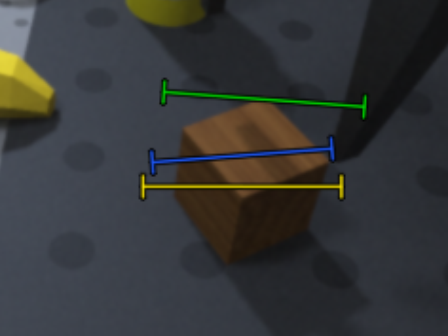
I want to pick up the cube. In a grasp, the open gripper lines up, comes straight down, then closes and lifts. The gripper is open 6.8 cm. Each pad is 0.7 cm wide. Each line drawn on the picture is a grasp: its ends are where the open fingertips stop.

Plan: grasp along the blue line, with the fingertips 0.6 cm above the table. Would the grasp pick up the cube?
No
